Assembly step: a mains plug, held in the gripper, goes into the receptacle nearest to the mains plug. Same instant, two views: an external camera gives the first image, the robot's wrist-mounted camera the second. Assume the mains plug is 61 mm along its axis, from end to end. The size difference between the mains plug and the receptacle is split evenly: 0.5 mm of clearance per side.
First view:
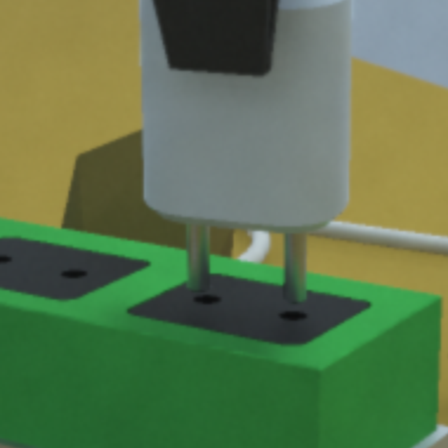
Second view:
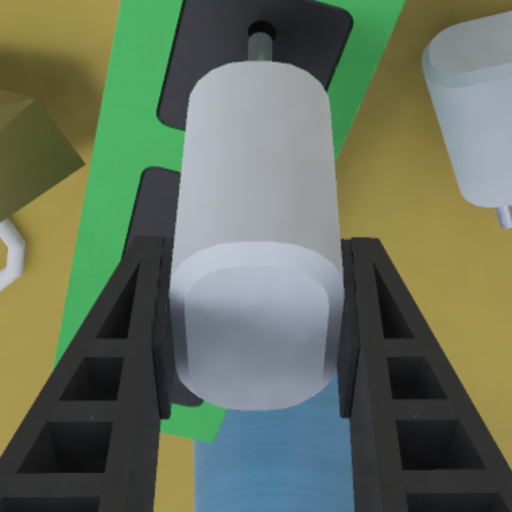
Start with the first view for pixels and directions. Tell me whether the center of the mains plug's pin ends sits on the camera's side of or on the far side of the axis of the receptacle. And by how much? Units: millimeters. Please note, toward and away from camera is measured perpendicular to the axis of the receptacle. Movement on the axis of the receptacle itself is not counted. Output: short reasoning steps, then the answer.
The first view: tip at (246, 294), receptacle at (249, 307)
The second view: tip at (259, 82), receptacle at (250, 71)
Let g be the gap along the axis, d the offset away from the first view's camera, and s the offset to the right in the first view
s ≈ -0.6 mm
In the first view it looks 2.4 mm out along the axis: 0.95 g + 0.31 d = 2.4
In the second view it looks 2.2 mm across the axis (right is positive): -0.91 d - 0.41 s = 2.2
Solving: g = 3.2 mm, d = -2.1 mm
So: 2.1 mm to the camera's side
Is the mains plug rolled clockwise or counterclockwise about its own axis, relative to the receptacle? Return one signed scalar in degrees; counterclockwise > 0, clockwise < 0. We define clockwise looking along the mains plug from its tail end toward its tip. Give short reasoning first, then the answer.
Across its tip, its midline runs from (188, 288) to (305, 301)
Matched to the receptacle, that would run from (194, 282) to (300, 306)
So it's rolled about 14° counterclockwise
So: 14
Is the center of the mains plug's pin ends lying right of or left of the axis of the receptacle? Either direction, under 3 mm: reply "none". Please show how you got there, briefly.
Tip at (246, 294), receptacle at (249, 307)
Gap along the axis ≈ 3.3 mm
Pushed straight in, it lands at (246, 311)
Its miss has a component of 3.1 px left
Scale that way ≈ 5.26 px/mm
Offset = 3.1 / 5.26 = 0.6 mm
So: none
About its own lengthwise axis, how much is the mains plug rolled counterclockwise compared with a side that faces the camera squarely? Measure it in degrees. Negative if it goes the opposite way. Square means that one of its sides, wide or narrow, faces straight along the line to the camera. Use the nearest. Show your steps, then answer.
Across its tip, its midline runs from (188, 288) to (305, 301)
Square to the camera, that would run from (185, 294) to (307, 294)
So it's rolled about 17° clockwise
So: -17
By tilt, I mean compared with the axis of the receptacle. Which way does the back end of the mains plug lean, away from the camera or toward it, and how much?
Toward the camera, 5 degrees.
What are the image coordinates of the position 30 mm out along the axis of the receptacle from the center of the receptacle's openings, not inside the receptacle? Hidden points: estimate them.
(250, 154)
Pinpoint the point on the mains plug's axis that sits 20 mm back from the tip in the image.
(246, 195)
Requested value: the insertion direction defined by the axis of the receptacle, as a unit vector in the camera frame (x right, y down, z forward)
[0.00, 0.95, 0.30]
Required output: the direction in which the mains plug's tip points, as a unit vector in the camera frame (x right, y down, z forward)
[0.02, 0.92, 0.38]
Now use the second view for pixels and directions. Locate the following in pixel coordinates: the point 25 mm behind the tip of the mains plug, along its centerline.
(258, 170)
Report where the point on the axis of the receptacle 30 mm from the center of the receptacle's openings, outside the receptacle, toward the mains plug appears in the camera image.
(231, 178)
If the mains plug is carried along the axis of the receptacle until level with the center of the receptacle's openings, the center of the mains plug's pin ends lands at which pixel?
(261, 71)
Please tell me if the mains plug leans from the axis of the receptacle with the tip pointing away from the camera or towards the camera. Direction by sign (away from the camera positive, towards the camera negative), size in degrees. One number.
2
